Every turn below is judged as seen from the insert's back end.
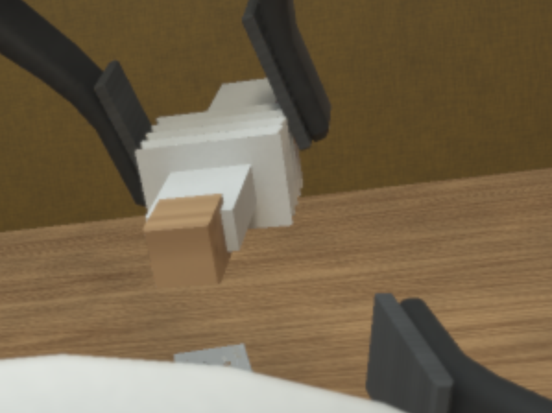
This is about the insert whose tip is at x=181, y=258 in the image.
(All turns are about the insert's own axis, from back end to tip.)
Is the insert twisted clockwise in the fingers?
no
